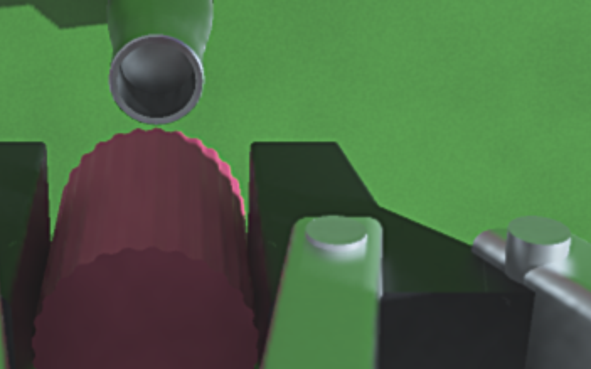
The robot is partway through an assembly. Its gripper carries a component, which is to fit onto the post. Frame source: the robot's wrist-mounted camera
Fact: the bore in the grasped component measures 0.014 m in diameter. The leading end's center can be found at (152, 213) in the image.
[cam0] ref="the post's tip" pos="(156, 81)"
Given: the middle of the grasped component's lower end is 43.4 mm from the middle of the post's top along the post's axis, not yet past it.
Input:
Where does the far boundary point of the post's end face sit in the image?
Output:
(154, 125)
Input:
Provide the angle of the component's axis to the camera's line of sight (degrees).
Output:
25°
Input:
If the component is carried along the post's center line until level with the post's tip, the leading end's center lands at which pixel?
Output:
(158, 79)
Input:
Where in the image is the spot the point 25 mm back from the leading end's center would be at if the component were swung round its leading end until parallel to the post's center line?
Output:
(146, 337)
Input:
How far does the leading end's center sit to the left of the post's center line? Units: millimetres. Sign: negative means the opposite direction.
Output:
0
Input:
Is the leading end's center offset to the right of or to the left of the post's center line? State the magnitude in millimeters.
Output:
0 mm
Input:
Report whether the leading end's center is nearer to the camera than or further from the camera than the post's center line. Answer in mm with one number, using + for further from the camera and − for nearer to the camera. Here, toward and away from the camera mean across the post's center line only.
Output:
0
